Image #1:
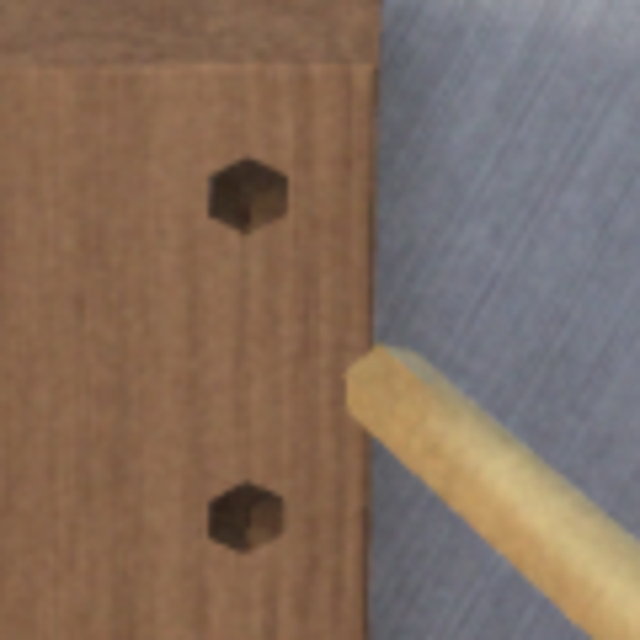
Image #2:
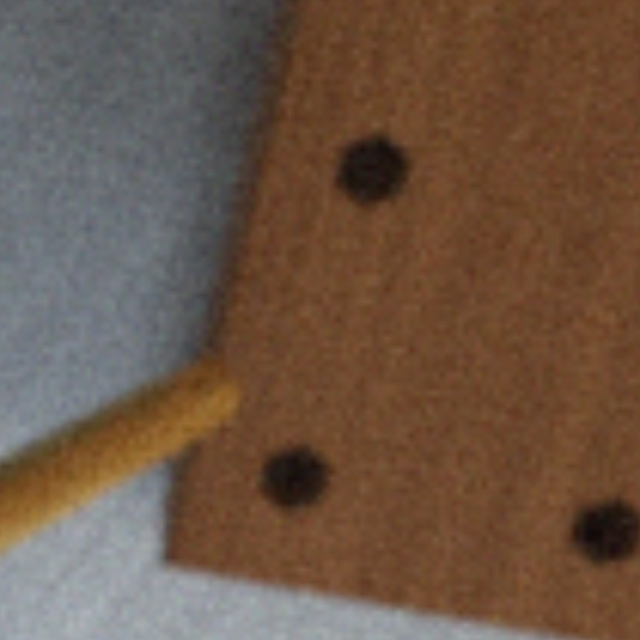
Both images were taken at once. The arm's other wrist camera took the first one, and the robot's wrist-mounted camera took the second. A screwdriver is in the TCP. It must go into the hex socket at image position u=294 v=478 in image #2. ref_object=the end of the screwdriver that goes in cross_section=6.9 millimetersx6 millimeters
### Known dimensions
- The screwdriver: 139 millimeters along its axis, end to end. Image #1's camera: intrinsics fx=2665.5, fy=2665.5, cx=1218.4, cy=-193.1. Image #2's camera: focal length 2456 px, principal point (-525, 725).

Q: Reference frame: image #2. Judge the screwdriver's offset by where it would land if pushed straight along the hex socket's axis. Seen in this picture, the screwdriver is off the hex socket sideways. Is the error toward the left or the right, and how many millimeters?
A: Toward the left, 10.0 mm
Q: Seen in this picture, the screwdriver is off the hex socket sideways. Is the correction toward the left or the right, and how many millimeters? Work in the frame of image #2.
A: Toward the right, 10.0 mm
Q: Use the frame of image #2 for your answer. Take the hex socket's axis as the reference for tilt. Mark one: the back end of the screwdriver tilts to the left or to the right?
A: left
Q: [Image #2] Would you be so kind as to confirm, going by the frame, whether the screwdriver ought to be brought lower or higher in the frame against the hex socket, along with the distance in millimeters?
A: Lower, 11.7 mm
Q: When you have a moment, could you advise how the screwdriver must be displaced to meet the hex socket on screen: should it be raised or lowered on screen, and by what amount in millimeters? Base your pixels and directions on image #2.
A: Lowered, 11.7 mm
